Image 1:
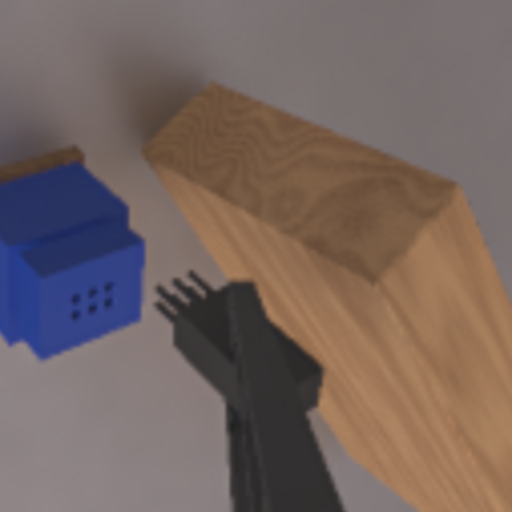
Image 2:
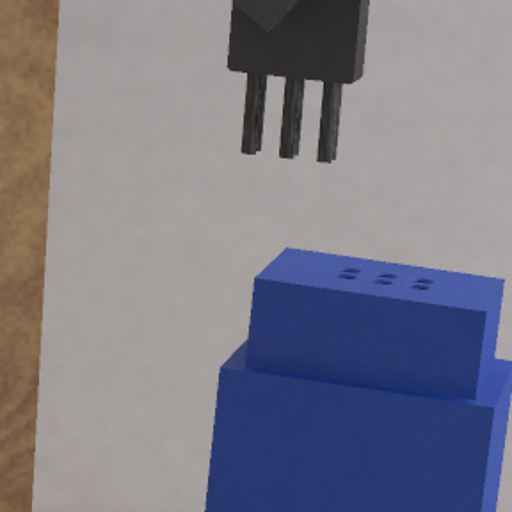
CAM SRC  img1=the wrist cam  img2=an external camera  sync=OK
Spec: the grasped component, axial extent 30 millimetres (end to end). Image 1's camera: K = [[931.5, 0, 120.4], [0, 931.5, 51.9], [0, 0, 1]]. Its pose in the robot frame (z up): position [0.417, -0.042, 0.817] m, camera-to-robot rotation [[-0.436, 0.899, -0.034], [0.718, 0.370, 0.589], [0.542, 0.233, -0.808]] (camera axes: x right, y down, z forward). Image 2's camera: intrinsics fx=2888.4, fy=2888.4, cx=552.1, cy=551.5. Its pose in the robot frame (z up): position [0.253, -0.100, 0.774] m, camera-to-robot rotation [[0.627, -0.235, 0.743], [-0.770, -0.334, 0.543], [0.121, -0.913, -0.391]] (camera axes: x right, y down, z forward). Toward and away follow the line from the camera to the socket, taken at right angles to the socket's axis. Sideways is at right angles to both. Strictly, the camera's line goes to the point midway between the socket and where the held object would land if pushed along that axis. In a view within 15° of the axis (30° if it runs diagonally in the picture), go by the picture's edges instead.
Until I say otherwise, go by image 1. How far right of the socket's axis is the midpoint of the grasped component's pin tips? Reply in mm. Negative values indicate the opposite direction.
+11.5

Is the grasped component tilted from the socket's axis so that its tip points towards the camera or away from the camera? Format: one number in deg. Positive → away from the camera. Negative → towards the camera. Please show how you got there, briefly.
If it were straight, the grasped component would be seen about 52° from end-on
It's seen about 55° from end-on
Its tail end leans 55 - 52 = 3° away from the camera, so its tip points towards the camera
So: -3

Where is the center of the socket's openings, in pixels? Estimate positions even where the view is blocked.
(93, 300)

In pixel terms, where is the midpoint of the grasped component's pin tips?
(173, 288)

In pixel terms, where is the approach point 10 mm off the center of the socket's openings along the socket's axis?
(123, 333)

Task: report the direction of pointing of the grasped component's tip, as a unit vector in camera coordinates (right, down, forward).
[-0.56, -0.39, 0.73]

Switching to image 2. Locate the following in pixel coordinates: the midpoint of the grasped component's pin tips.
(288, 156)

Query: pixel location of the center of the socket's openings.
(383, 278)

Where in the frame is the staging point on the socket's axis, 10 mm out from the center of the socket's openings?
(395, 174)

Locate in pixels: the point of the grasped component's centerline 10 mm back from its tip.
(298, 46)

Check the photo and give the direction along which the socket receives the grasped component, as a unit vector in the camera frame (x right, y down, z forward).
[-0.13, 0.96, 0.26]

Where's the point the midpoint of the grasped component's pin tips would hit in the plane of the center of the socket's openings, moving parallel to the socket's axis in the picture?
(275, 276)

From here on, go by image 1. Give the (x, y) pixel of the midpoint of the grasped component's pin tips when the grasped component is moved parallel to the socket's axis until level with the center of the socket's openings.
(137, 254)
